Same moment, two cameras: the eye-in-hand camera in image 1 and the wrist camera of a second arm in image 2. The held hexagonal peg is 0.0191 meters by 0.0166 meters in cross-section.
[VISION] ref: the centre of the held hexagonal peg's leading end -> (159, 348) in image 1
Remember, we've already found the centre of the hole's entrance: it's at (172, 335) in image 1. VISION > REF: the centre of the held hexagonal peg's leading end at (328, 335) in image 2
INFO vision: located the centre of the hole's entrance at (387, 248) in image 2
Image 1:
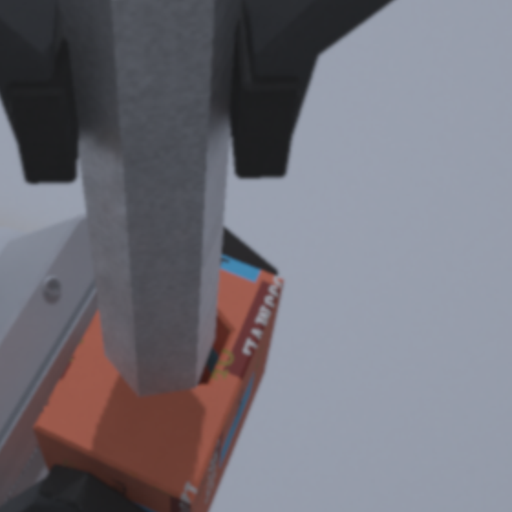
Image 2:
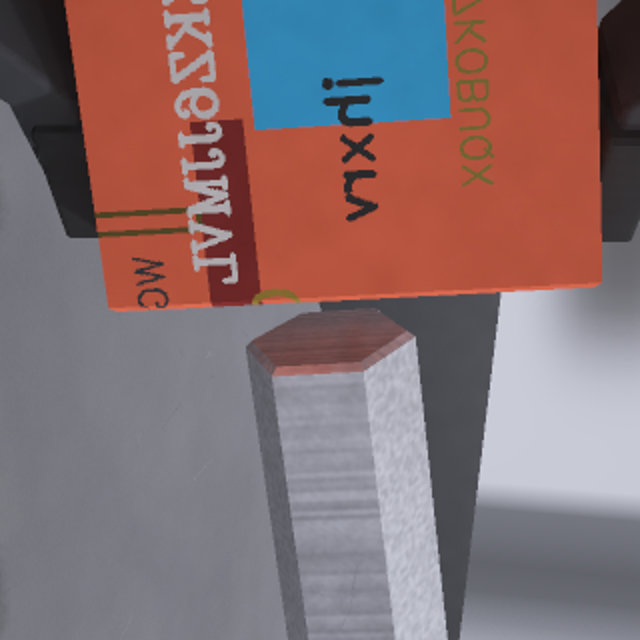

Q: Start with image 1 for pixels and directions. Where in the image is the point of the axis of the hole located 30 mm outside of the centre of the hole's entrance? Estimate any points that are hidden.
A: (172, 256)

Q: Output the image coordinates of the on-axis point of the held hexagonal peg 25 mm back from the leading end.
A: (158, 274)

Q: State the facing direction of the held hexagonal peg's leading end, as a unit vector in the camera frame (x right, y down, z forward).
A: [0.00, 0.66, 0.76]

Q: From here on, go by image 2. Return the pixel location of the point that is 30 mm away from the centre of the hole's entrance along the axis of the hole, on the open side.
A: (405, 499)

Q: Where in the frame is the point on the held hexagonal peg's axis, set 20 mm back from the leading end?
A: (349, 498)

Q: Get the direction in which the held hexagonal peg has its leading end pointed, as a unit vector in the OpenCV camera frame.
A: [-0.11, -0.97, -0.21]

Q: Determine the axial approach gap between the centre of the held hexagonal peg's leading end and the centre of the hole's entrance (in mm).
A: 10.1

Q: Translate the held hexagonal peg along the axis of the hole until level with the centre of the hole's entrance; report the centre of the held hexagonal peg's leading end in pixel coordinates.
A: (321, 249)

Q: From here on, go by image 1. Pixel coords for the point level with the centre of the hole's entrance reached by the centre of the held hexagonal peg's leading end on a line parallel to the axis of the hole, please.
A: (160, 371)

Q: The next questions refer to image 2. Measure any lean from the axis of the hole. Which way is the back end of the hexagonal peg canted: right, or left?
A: It's canted right.

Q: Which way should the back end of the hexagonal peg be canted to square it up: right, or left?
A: It should be canted left.

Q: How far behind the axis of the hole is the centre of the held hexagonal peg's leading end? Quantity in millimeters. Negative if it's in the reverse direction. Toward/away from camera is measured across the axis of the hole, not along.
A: 1.5

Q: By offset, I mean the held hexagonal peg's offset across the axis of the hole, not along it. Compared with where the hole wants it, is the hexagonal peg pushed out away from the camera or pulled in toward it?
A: Pushed out

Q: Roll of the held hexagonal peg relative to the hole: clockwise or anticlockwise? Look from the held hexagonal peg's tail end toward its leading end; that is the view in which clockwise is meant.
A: Anticlockwise

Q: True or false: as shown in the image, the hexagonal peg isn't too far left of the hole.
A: False

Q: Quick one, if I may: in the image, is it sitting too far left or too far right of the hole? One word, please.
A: left

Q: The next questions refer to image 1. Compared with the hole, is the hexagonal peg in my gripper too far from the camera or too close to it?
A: It's too close to the camera.

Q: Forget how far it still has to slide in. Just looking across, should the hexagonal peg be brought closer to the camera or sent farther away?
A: farther away
